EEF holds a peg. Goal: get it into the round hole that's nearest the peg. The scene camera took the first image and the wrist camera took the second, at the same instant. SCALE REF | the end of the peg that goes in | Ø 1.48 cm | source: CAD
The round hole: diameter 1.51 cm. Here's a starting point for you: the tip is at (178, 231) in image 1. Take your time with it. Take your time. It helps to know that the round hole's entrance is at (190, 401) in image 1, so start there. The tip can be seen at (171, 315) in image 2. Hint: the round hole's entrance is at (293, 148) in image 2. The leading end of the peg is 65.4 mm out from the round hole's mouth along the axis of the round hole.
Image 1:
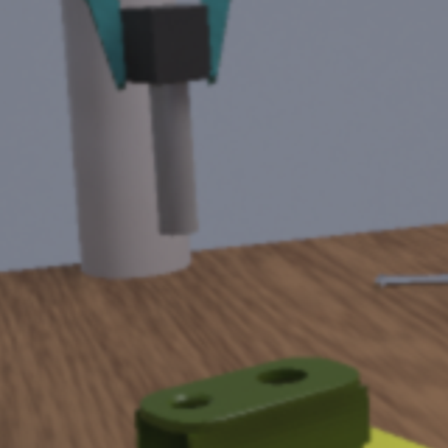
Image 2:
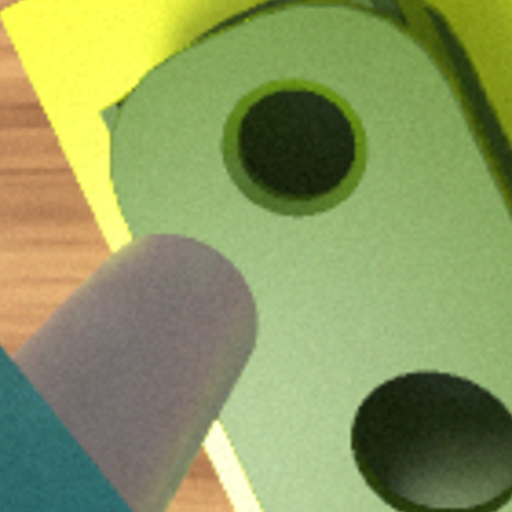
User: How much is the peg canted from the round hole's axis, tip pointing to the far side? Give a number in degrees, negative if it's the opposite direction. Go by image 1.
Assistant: 0
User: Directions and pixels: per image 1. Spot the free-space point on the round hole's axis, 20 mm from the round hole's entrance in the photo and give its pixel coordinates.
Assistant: (186, 350)
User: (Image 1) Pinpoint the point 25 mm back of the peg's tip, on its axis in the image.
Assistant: (174, 165)
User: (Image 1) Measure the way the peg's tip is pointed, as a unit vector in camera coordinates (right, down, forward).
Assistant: [0.05, 0.99, 0.15]
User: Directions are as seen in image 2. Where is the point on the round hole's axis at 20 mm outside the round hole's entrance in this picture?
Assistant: (265, 186)
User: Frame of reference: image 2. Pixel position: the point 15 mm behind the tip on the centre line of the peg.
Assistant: (124, 379)
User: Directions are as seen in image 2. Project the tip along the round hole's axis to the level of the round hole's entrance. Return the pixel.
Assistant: (292, 148)
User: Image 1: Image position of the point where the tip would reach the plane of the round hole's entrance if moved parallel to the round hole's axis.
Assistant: (190, 401)
